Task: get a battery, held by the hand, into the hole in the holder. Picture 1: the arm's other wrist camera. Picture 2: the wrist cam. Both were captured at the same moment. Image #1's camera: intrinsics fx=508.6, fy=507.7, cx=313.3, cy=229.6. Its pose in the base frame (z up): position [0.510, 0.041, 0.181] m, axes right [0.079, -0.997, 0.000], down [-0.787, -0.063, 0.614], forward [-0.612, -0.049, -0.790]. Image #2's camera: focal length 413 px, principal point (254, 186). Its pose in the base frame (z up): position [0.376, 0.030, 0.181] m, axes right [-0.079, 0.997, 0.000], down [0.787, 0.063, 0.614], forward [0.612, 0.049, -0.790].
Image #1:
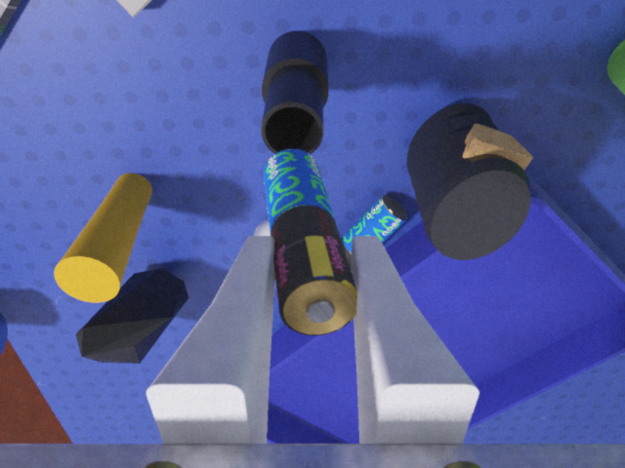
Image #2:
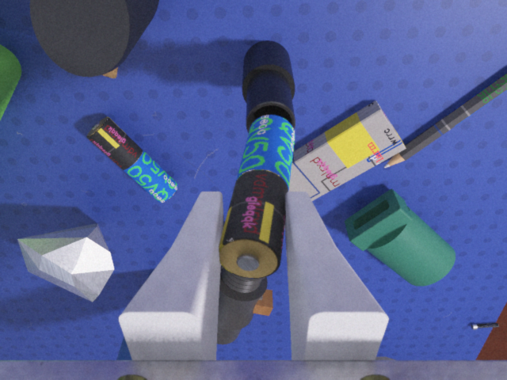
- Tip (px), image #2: (272, 134)
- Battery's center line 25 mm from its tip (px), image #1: (303, 228)
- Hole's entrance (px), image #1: (292, 132)
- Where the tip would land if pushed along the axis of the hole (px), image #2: (270, 112)
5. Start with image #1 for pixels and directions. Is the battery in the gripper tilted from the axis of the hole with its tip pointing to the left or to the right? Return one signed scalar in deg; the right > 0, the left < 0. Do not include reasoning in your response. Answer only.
-8
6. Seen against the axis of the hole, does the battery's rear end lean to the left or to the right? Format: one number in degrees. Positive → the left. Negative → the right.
-8
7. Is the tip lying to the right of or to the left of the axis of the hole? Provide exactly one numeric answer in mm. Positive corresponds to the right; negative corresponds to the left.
0.5
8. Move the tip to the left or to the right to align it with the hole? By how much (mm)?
0.5 mm left
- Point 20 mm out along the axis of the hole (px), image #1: (289, 170)
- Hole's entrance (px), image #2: (270, 124)
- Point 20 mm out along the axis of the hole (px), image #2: (272, 156)
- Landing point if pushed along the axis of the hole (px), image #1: (293, 147)
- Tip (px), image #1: (291, 173)
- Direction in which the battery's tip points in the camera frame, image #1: [-0.14, -0.56, 0.81]
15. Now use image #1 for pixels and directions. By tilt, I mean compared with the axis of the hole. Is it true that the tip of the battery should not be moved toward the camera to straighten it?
No
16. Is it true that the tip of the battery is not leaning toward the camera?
Yes
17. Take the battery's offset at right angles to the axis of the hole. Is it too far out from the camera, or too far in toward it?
Too far out from the camera, 4.5 mm.
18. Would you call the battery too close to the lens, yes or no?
No
